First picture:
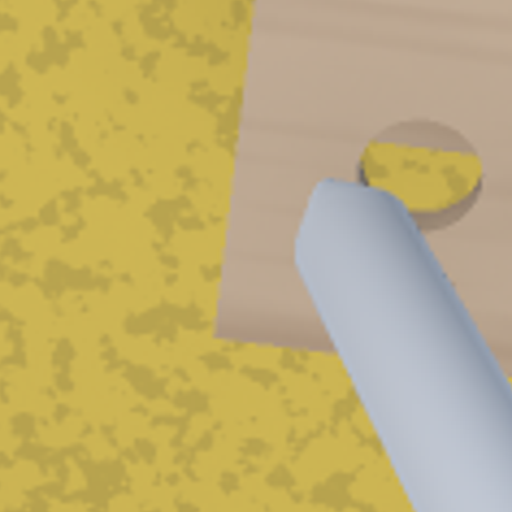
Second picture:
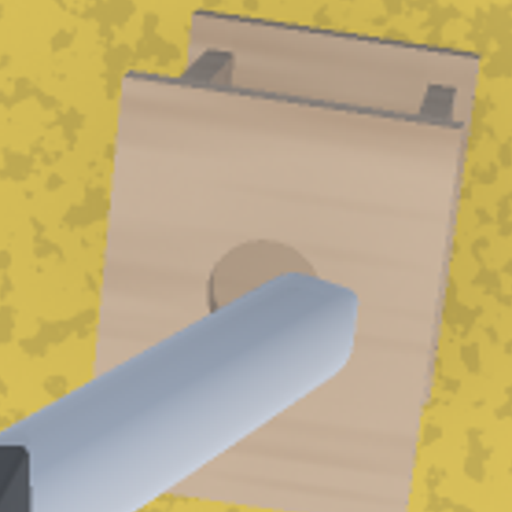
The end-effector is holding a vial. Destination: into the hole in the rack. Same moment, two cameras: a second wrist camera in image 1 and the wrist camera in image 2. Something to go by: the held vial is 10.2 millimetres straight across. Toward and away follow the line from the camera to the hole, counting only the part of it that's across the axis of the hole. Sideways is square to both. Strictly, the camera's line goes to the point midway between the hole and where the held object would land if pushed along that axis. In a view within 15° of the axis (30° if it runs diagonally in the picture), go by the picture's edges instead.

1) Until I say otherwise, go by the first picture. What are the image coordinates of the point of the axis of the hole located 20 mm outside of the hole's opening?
(404, 301)

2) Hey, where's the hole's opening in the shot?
(420, 176)

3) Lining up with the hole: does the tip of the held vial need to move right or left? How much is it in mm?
8 mm right

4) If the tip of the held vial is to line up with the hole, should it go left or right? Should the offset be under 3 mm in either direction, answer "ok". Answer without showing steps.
right

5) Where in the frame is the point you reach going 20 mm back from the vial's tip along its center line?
(389, 308)

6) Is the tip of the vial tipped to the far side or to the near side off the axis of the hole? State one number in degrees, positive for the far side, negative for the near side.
4

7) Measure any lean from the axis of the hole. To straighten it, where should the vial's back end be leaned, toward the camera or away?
It should be leaned away from the camera.

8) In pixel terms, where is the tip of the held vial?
(327, 191)

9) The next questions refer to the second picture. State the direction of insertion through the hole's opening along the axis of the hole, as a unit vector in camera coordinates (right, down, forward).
[0.02, -0.31, 0.95]

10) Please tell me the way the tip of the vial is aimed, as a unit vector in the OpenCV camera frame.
[0.35, -0.30, 0.89]

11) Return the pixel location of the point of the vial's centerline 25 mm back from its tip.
(216, 381)

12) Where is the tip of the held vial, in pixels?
(345, 300)

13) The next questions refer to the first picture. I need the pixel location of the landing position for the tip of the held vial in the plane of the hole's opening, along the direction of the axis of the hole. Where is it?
(329, 178)

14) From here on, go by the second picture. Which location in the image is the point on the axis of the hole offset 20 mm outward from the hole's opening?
(233, 358)

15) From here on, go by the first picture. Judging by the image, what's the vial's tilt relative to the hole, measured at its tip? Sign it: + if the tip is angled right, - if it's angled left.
-19°

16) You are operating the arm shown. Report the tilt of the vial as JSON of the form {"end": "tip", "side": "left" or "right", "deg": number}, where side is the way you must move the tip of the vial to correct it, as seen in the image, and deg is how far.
{"end": "tip", "side": "right", "deg": 19}

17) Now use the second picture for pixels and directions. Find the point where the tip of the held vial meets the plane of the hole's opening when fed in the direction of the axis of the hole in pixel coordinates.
(348, 294)

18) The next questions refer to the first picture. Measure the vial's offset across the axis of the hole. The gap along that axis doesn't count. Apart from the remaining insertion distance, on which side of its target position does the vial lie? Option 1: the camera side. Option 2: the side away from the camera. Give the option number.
2

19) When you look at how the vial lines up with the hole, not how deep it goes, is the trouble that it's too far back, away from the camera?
Yes

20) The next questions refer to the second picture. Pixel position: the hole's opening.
(264, 296)

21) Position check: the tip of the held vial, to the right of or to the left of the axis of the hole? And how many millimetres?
7 mm right

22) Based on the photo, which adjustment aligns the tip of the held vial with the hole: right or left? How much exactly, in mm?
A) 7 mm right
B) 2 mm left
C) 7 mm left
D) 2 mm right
C
